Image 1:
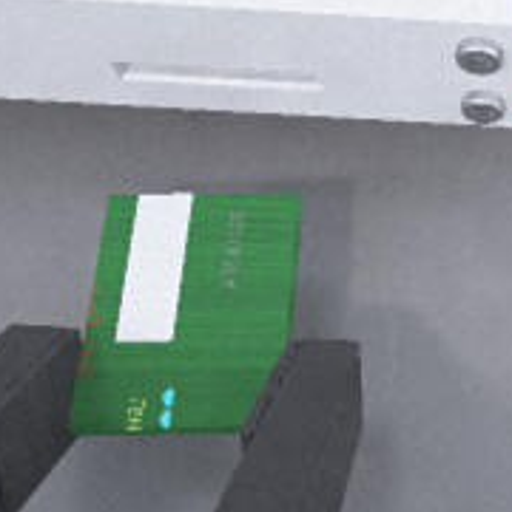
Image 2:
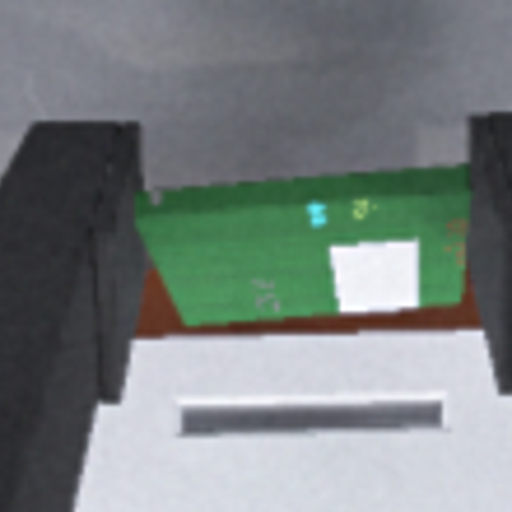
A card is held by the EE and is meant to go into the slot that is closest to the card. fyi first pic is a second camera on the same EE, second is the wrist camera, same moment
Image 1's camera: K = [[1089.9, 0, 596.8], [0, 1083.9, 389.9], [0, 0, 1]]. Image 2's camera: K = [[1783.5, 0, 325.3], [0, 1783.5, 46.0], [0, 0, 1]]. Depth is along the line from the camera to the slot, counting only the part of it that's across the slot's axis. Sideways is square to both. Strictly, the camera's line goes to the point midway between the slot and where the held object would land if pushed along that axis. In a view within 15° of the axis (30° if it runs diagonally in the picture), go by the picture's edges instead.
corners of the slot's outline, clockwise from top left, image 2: [180, 404], [442, 398], [443, 424], [180, 431]
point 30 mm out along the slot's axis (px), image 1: [181, 291]
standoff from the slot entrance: 13.9 mm
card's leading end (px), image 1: [207, 197]
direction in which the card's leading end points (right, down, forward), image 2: [0.05, 0.38, 0.92]
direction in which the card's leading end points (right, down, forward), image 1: [-0.02, -0.92, 0.38]
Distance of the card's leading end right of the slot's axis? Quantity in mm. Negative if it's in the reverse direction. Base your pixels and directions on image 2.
1.0
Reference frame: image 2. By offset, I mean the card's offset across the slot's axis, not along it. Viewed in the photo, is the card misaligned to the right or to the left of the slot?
Right
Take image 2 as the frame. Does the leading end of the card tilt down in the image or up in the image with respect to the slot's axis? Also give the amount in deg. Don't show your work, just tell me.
up, 3.1°
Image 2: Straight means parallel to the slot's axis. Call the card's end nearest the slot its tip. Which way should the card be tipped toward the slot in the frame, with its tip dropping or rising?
dropping
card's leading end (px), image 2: [322, 303]
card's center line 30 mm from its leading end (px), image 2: [303, 199]
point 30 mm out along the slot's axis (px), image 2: [310, 319]
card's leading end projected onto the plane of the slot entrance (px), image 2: [322, 347]
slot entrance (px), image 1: [219, 76]
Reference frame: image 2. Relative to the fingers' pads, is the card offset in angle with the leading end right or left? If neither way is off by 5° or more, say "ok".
ok
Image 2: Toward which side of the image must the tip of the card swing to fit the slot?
Left
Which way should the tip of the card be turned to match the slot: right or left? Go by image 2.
Left
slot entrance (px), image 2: [311, 414]
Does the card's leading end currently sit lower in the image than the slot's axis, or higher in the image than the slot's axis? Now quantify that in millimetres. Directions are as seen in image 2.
higher, 6.3 mm
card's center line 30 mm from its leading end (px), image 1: [177, 416]
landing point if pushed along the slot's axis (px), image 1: [223, 105]
